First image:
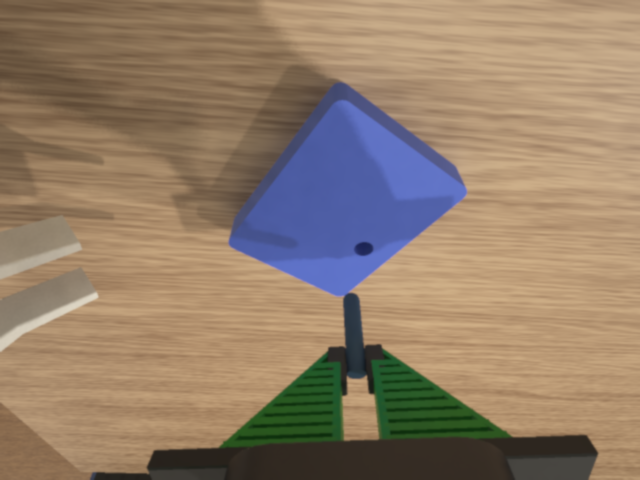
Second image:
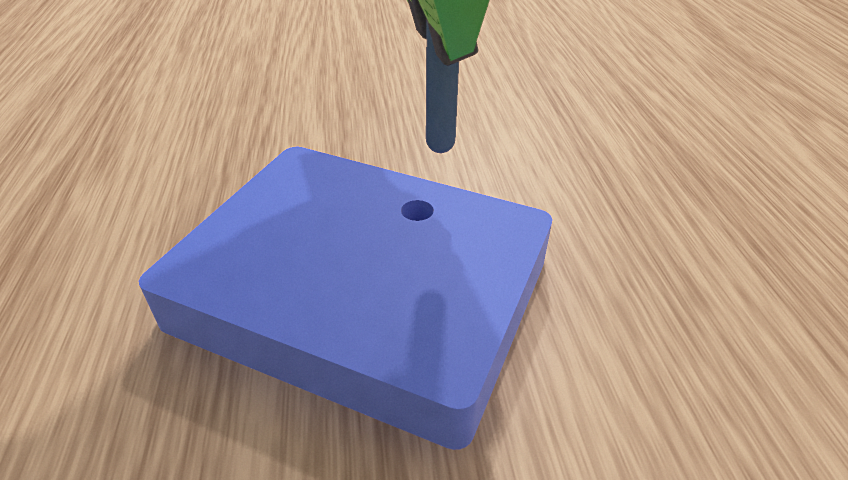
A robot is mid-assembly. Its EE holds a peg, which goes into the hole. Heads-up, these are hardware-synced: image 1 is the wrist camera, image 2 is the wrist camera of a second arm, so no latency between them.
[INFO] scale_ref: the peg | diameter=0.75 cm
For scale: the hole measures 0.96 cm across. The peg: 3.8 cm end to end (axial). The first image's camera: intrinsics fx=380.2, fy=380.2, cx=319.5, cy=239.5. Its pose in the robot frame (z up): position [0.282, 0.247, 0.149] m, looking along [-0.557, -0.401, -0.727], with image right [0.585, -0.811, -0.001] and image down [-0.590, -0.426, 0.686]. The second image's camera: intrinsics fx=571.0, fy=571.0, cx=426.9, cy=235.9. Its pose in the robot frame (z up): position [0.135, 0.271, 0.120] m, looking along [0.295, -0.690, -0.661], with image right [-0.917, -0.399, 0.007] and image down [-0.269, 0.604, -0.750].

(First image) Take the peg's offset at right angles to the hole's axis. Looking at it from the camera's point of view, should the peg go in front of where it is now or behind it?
front
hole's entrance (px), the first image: (363, 249)
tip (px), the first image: (350, 294)
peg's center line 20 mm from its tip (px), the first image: (353, 332)
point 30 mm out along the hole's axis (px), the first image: (369, 298)
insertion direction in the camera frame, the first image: [0.00, -0.69, 0.73]
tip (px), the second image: (440, 150)
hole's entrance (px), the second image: (417, 210)
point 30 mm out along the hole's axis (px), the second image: (416, 118)
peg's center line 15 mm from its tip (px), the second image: (441, 96)
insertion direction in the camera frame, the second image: [-0.01, 0.75, 0.66]
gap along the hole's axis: 24 mm
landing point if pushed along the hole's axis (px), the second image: (438, 224)
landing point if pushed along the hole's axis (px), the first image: (348, 255)
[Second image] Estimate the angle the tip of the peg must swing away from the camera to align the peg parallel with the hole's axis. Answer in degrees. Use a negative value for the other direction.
0
